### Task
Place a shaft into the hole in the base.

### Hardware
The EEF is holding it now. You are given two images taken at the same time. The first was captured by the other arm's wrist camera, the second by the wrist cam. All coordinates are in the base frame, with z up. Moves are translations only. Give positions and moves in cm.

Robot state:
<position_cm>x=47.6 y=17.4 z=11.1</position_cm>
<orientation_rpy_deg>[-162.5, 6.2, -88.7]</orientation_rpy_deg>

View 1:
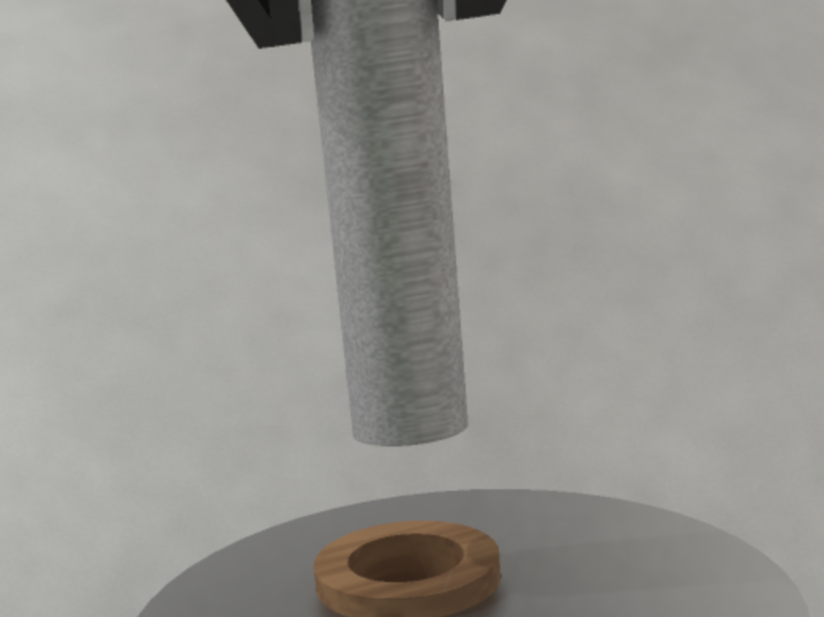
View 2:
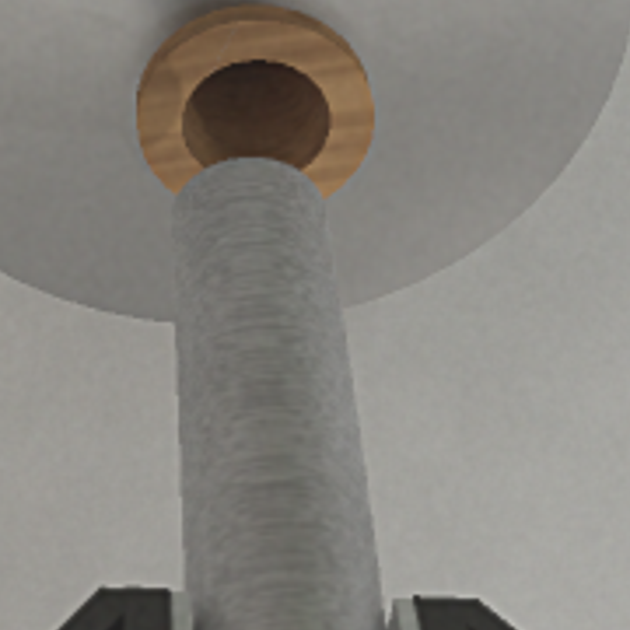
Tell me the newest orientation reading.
[-162.5, 6.2, -88.7]
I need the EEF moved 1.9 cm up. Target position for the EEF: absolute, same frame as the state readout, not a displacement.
x=47.6 y=17.4 z=13.0
